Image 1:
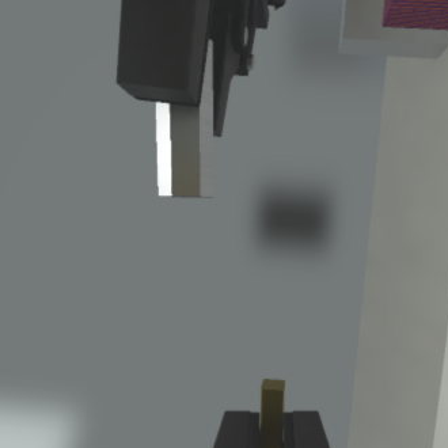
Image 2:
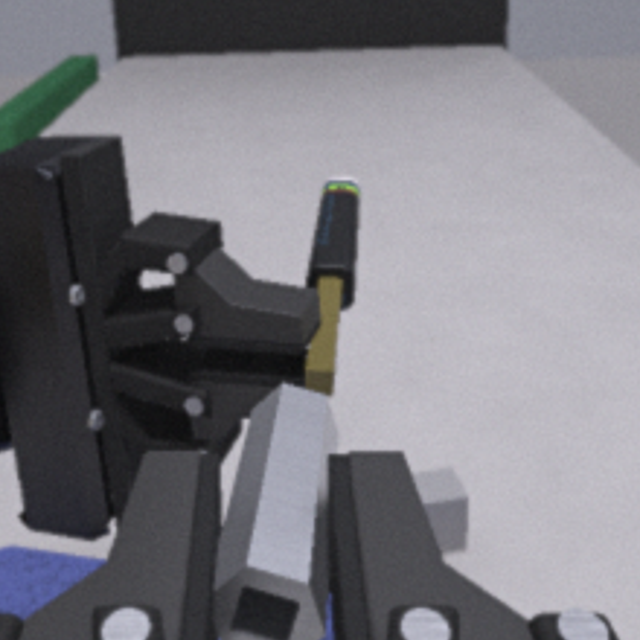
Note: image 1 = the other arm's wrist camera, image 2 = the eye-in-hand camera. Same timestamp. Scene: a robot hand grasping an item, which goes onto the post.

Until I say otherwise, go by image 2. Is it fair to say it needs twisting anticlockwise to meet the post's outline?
Yes
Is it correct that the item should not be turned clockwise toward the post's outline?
Yes
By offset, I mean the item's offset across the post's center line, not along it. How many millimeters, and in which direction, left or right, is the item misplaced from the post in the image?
3 mm, left
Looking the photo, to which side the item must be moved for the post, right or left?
Right
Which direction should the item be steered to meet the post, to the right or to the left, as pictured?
It should be steered to the right.
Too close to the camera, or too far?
Too close.
